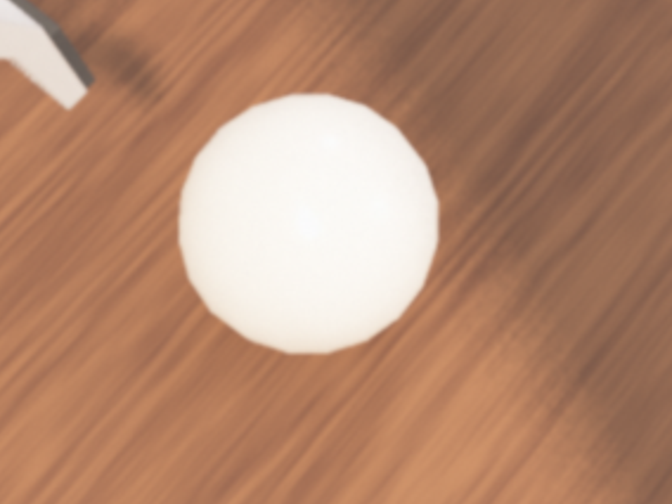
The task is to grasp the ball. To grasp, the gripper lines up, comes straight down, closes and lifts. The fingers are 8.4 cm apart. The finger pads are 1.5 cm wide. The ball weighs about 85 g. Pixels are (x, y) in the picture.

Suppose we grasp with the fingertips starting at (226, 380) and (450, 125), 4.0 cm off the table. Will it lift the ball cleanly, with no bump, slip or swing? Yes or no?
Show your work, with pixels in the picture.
Way in: clear.
The fingers overlap it by 2.5 cm from their tips.
Width at the pads: 6.0 cm
Once gripped, the pads press on it about 15° from head-on.
Weight: about 85 g
Center of mass: (309, 223), 1.2 cm horizontally from the middle of where it's gripped
The pads can hold that.
Answer: Yes
